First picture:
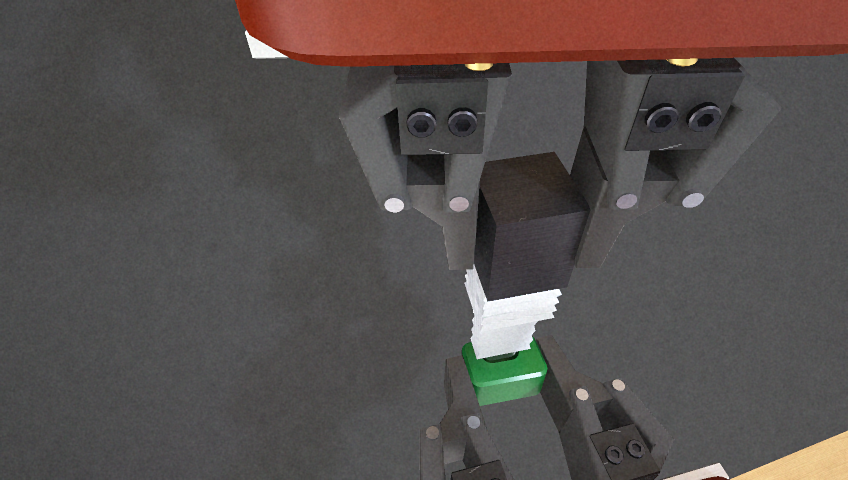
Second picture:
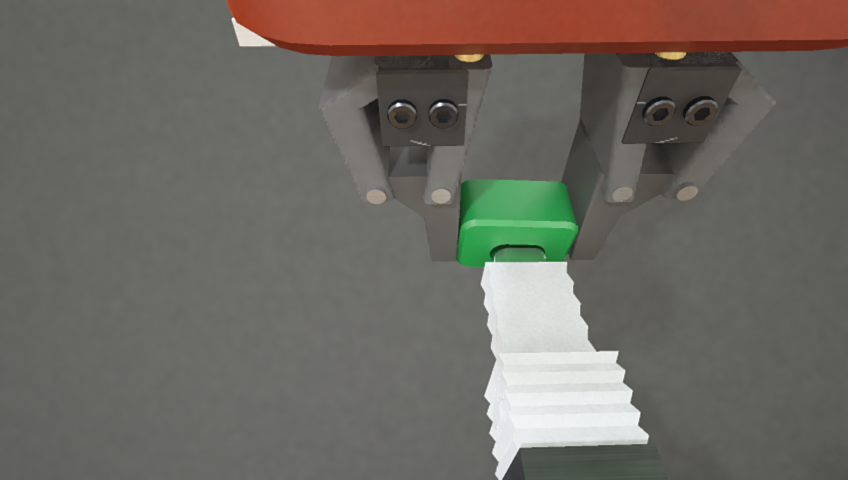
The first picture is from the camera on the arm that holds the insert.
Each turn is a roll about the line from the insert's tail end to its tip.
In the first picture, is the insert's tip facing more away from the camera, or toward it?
Away

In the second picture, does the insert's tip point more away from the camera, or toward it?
Away

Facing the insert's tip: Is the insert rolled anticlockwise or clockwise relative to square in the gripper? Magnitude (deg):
11 degrees clockwise

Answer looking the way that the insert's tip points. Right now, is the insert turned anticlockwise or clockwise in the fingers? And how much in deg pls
11 degrees anticlockwise

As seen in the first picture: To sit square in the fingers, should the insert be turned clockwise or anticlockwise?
Clockwise
